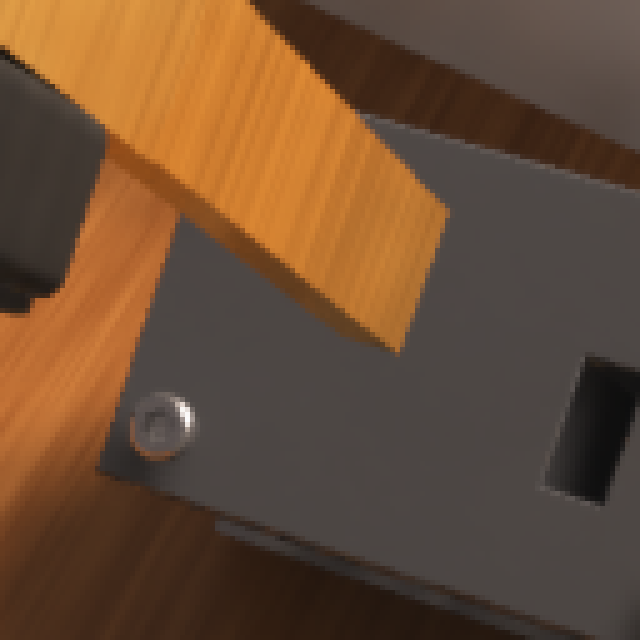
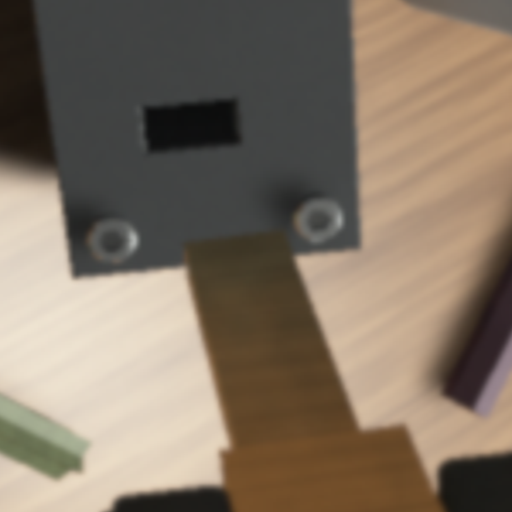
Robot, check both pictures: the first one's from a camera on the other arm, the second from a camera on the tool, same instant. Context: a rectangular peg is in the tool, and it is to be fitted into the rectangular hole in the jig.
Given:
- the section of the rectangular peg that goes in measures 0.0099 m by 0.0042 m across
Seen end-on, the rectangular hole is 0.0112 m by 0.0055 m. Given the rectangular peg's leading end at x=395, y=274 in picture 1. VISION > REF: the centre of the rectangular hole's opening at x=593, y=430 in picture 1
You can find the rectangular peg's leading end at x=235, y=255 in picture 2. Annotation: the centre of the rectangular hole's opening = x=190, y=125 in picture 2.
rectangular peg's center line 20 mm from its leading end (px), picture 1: x=281, y=173
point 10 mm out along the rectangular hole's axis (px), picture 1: x=559, y=407
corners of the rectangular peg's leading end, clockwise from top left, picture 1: x=392, y=195, x=448, y=211, x=398, y=354, x=342, y=337
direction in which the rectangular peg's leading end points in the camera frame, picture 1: [0.26, 0.06, 0.96]
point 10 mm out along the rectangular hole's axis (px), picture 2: x=196, y=157
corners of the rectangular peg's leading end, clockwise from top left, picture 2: x=182, y=242, x=284, y=229, x=287, y=268, x=187, y=281
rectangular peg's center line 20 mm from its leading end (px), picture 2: x=266, y=351
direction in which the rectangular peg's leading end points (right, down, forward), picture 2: [-0.17, -0.54, 0.82]
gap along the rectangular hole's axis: 42.3 mm
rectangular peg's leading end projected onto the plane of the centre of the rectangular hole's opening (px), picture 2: x=202, y=102
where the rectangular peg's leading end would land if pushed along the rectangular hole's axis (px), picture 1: x=569, y=402
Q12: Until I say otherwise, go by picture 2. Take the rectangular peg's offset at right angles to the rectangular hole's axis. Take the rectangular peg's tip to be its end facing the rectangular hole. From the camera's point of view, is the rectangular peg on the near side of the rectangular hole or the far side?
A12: The near side.
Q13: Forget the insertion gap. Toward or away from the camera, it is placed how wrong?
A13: Too much toward the camera
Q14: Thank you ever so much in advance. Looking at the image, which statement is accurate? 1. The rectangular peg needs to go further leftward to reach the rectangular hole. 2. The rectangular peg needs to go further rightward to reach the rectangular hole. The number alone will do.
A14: 1
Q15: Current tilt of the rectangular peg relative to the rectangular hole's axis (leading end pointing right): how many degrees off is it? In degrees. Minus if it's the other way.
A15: -2
